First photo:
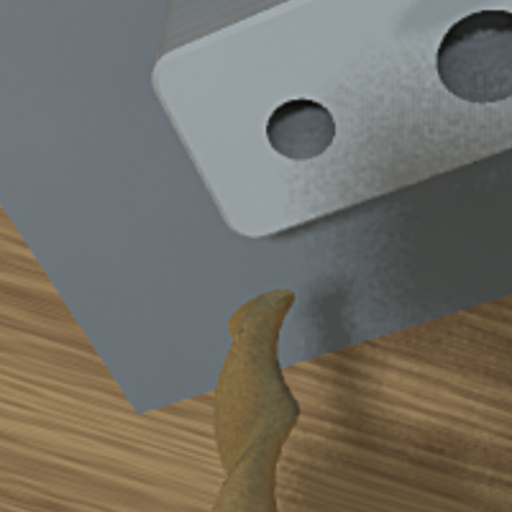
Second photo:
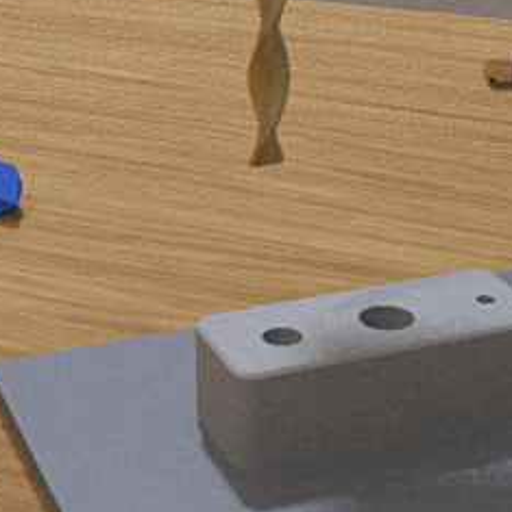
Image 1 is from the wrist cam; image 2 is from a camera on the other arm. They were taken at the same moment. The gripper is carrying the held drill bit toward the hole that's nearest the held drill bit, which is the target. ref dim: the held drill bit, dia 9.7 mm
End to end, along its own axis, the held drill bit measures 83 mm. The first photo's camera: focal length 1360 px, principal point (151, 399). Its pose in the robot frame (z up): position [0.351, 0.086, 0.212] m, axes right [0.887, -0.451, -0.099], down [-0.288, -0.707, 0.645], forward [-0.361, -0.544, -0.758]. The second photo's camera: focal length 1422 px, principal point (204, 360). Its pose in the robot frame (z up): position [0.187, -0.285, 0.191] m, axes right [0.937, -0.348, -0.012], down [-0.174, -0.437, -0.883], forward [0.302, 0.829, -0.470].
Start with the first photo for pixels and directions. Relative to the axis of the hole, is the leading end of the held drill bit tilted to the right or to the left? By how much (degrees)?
1° left

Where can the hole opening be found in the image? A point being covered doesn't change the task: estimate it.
(300, 130)

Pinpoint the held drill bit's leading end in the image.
(261, 311)

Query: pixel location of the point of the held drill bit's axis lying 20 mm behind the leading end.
(256, 413)

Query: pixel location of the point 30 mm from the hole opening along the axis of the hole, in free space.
(297, 244)

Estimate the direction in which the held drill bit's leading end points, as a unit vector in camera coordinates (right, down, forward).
[0.09, -0.61, 0.78]

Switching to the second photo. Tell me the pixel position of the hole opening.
(282, 336)

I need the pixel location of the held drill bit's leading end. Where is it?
(266, 162)

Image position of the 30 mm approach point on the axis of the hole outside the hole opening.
(283, 222)

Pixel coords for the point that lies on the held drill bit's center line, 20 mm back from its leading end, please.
(268, 76)

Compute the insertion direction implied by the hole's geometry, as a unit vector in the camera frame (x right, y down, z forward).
[0.01, 0.88, 0.47]

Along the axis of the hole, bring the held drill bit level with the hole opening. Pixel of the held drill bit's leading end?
(265, 336)

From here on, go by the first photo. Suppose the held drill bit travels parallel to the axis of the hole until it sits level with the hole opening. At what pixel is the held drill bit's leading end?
(272, 130)

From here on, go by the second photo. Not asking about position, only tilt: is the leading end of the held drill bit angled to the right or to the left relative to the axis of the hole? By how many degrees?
1° left
